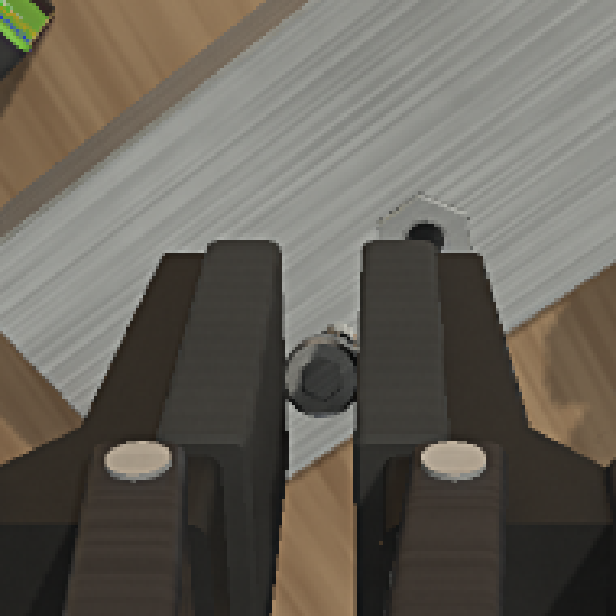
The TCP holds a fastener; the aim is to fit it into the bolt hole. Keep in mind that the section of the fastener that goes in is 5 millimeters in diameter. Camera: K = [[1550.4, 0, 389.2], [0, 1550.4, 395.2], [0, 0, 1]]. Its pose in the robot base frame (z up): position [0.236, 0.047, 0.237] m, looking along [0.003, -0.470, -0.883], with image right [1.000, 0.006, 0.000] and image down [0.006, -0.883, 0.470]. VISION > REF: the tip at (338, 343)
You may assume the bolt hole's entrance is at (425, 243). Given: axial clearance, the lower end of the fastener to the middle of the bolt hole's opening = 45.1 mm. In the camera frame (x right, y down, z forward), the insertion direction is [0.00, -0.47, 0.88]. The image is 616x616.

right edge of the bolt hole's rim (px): (444, 243)
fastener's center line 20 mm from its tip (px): (329, 360)
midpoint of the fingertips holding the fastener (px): (324, 357)
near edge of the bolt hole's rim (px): (425, 224)
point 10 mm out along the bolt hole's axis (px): (426, 270)
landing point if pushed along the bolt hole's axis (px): (347, 205)
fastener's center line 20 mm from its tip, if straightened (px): (333, 425)
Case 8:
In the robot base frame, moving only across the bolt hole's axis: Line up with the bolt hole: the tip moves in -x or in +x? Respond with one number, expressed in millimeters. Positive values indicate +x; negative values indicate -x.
11.3
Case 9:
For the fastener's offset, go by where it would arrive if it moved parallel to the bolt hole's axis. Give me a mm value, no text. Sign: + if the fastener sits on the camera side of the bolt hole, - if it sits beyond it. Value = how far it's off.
5.7
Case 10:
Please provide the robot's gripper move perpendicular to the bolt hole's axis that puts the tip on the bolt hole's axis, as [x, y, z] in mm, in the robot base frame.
[11.3, -5.7, 0.0]
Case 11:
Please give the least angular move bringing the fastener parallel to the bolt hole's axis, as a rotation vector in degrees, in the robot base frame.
[21, 1, 0]
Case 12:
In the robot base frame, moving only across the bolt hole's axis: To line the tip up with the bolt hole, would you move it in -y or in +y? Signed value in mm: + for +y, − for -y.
-5.7
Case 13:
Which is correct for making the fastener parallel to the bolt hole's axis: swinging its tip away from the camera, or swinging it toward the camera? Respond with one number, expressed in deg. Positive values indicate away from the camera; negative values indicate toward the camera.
-21
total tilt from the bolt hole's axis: 21°
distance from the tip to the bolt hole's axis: 12.7 mm
